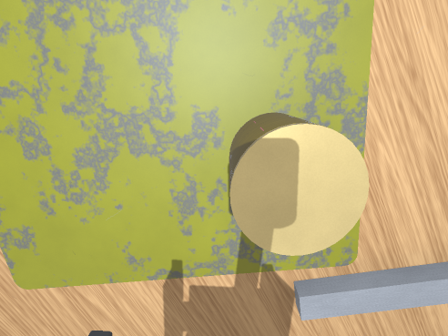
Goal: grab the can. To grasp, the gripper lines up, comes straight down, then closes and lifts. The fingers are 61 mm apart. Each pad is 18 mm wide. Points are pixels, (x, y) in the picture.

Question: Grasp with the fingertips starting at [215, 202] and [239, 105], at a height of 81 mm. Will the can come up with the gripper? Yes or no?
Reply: No
